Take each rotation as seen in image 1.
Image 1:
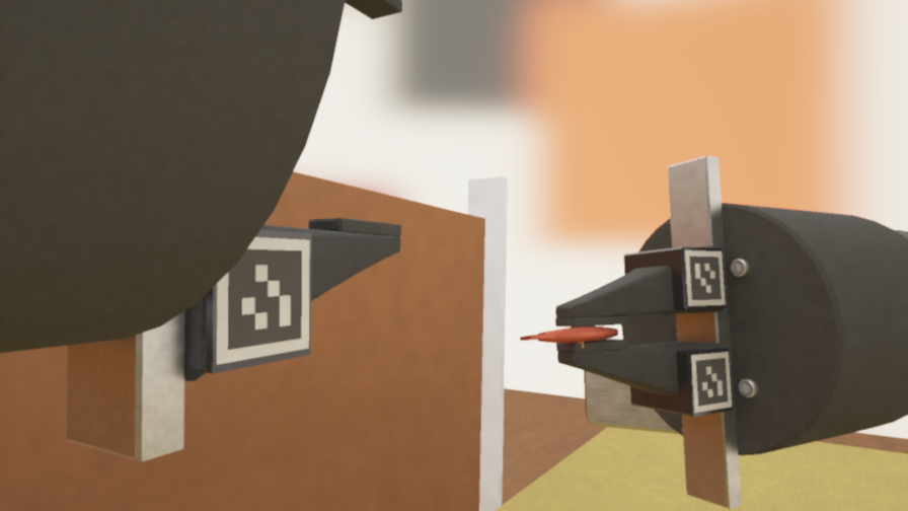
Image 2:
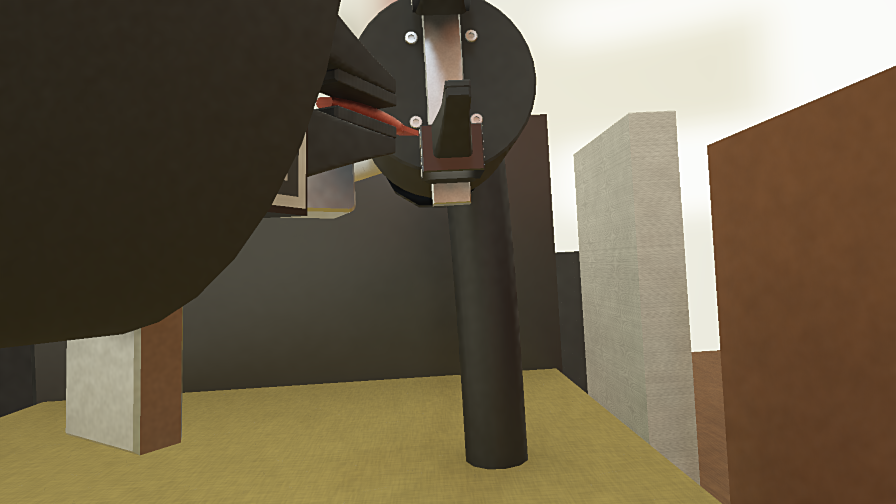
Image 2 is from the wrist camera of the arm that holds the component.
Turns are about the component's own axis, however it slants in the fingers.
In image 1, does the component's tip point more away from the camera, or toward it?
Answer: toward
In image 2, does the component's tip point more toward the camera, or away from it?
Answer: away
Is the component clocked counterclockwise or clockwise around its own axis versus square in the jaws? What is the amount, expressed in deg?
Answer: counterclockwise, 7°
